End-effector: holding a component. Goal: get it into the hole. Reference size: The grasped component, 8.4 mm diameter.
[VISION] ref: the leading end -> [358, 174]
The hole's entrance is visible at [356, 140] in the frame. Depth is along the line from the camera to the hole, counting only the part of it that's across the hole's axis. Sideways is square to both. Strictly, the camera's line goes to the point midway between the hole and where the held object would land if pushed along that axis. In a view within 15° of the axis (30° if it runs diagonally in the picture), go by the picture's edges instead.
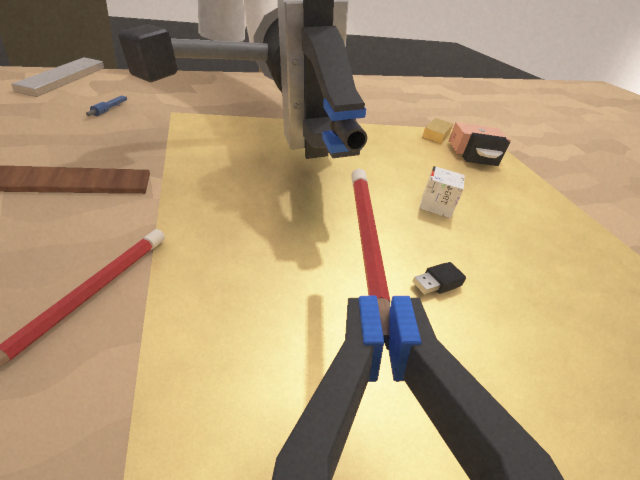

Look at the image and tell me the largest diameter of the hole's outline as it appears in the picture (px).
20
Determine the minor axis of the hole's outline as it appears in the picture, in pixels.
16
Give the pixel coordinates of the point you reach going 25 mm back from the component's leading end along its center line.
[362, 198]
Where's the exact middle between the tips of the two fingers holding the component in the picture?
[381, 315]
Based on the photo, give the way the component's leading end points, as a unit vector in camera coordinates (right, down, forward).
[-0.01, -0.63, 0.78]
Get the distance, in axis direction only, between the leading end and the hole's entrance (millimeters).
28.6
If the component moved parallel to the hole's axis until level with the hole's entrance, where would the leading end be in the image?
[343, 152]
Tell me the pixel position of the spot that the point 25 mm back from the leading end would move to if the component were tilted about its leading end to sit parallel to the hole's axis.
[374, 197]
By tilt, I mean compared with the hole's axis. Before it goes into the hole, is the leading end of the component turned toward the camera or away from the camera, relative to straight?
away
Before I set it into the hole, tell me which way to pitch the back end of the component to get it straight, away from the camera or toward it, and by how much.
Away from the camera by 8.5°
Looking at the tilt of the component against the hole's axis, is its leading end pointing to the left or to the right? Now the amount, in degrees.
11.6 deg right
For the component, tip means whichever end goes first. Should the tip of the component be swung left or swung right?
It should be swung left.
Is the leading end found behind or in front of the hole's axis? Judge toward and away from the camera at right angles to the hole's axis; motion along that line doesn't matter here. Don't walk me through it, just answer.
Behind
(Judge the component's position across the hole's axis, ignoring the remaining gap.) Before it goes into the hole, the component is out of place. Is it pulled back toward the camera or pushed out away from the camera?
Pushed out
